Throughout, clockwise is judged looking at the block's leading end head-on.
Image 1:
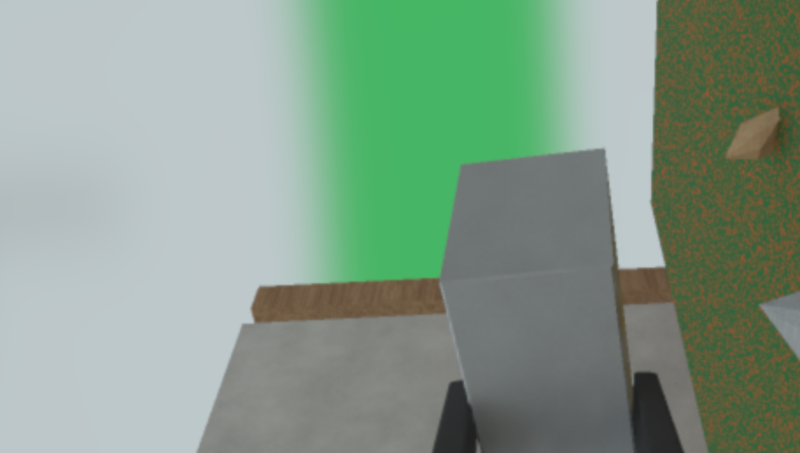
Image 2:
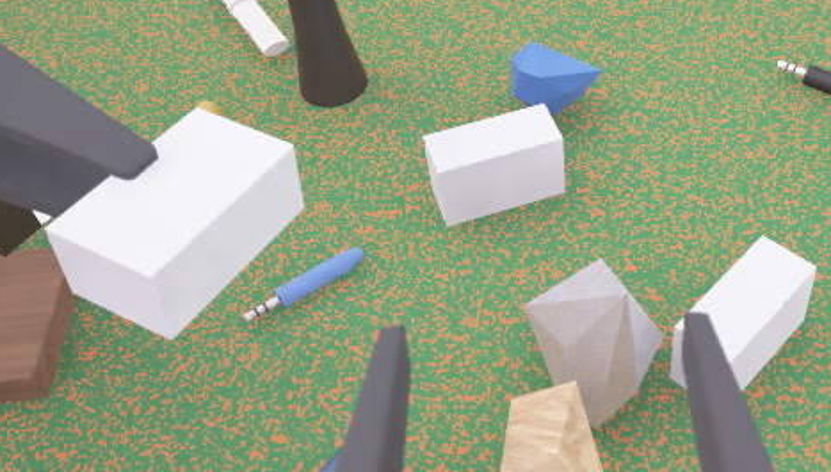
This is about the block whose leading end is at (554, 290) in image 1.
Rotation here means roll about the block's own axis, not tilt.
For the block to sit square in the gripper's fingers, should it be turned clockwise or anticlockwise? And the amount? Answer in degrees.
anticlockwise, 6°

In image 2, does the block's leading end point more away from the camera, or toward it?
toward

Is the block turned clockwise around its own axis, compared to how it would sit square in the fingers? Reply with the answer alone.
yes
